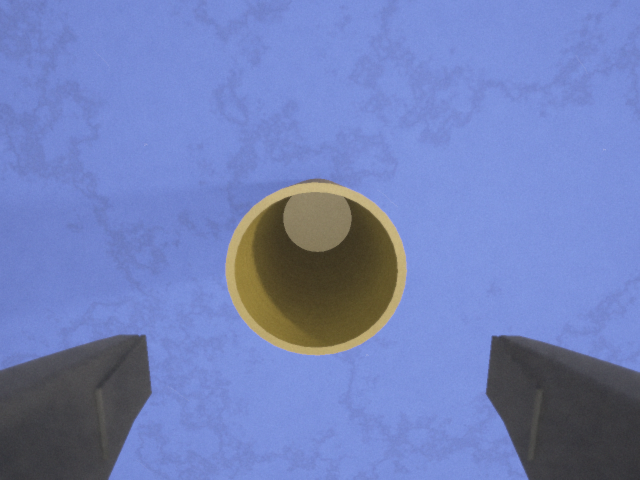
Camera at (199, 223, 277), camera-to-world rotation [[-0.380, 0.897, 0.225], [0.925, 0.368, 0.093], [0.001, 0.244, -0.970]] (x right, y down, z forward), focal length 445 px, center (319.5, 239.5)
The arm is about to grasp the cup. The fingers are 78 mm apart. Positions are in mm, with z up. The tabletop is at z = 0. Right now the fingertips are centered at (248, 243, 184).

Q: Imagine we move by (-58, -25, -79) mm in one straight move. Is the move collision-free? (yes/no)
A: yes

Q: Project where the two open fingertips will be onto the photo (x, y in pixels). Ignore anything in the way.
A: (211, 99) and (422, 99)

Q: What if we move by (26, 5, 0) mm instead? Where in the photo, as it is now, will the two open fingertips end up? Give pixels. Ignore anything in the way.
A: (139, 461) and (457, 461)

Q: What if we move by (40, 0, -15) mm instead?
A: (128, 453) and (403, 453)
